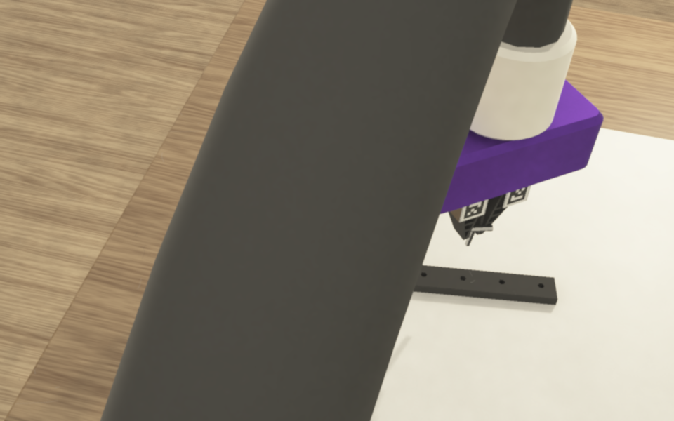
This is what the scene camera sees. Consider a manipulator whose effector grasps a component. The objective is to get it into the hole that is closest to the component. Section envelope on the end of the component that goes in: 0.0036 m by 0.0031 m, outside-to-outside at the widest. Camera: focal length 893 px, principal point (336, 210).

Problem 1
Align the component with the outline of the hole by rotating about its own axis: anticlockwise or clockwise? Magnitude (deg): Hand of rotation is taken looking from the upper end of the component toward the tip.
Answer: Hard to tell from this view: probably between 57° clockwise and 0°. I'd look again from closer, or from another side.

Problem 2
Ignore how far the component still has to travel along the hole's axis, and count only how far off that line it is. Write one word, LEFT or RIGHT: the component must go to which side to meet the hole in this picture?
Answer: RIGHT

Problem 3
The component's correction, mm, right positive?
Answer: 2.4 mm

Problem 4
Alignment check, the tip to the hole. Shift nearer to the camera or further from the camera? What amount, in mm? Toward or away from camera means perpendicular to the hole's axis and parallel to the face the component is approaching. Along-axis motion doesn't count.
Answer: Nearer, 1.2 mm

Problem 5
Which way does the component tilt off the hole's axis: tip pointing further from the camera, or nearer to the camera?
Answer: Further

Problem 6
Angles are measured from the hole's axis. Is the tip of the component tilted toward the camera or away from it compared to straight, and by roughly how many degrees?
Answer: Away from the camera, 28°

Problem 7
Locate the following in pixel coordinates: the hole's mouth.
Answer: (462, 278)

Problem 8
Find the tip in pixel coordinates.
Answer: (467, 243)

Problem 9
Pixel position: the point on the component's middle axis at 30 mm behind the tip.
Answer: (473, 229)

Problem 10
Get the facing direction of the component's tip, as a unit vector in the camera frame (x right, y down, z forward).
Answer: [0.02, 0.32, 0.95]

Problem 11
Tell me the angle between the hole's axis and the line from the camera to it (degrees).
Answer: 44°

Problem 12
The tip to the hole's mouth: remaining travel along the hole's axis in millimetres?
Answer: 29.9 mm

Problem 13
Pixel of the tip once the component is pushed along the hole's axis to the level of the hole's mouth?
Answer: (459, 276)
